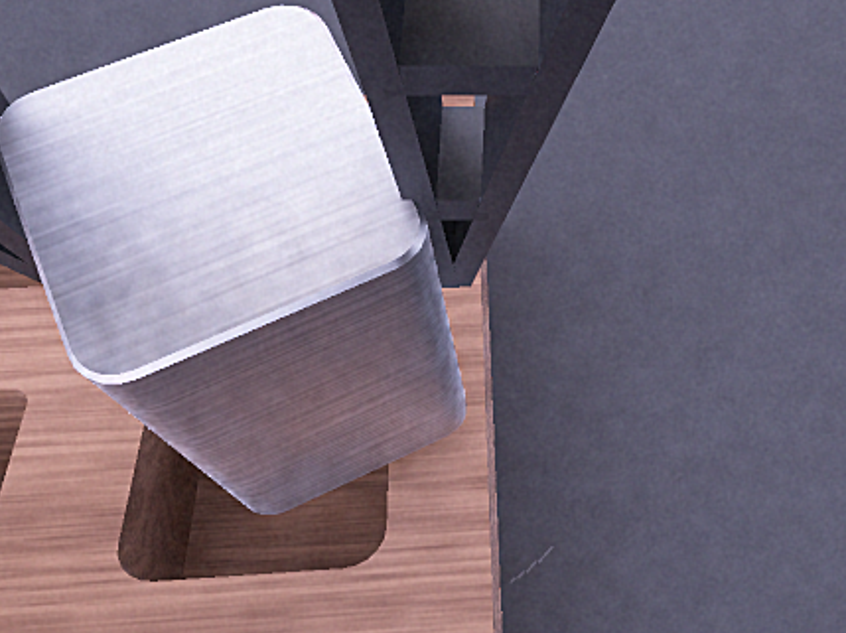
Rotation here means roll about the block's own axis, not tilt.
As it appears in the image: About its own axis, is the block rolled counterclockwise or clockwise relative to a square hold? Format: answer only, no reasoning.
counterclockwise
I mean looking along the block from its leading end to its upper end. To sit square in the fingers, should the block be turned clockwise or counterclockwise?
counterclockwise
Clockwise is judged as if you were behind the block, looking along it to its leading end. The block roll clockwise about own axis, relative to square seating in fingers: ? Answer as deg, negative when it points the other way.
-27.0
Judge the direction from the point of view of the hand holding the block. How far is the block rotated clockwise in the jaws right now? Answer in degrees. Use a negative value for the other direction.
-27.0
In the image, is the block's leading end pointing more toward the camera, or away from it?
away
